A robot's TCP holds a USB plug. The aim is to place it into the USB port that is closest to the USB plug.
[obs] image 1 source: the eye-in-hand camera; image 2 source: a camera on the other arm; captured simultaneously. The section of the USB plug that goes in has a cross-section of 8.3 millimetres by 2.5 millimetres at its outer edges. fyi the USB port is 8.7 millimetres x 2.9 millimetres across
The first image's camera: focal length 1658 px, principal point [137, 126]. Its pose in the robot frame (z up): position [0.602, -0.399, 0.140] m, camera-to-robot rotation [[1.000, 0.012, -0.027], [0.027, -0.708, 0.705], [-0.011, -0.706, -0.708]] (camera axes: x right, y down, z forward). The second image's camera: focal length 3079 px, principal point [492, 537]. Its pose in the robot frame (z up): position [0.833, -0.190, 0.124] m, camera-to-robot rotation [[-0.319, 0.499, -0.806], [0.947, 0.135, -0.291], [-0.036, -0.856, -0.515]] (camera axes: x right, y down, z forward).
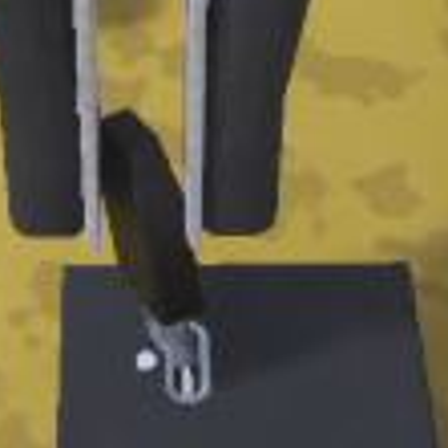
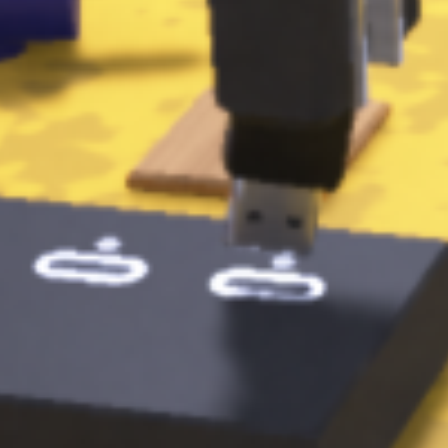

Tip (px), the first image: [173, 346]
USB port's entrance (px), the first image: [186, 361]
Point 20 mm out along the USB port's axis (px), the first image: [189, 234]
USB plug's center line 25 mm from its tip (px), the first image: [132, 147]
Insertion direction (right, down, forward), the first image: [0.01, 0.71, 0.71]
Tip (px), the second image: [266, 248]
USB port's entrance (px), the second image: [267, 286]
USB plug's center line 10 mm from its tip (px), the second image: [286, 144]
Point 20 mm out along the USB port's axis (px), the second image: [250, 80]
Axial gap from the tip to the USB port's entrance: 3.1 mm
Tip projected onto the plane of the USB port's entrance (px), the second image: [269, 278]
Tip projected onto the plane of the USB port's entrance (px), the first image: [172, 364]

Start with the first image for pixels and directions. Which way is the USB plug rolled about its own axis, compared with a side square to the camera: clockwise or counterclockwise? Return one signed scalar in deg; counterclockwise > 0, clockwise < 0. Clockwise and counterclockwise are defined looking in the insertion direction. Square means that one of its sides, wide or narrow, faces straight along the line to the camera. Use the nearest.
19

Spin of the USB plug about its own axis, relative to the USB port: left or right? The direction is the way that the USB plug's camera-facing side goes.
Right

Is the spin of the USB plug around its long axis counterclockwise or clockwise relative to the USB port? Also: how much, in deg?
Counterclockwise, 26°

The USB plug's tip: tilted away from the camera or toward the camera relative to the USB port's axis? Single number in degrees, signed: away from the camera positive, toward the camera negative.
-12

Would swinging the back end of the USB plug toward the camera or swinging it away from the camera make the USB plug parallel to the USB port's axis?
Toward

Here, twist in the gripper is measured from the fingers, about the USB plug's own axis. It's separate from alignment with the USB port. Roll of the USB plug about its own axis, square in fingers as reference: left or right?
Right

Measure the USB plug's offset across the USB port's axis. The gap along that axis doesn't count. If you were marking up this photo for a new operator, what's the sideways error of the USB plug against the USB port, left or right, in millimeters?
Left, 1.5 mm

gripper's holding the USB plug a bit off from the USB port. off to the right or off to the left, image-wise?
to the left

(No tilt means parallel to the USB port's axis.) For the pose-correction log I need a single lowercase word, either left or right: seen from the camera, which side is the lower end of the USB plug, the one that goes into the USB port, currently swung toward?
right

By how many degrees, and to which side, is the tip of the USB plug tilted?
9° to the right

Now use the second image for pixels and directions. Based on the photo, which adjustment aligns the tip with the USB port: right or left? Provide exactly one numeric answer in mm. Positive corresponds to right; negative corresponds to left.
-0.2
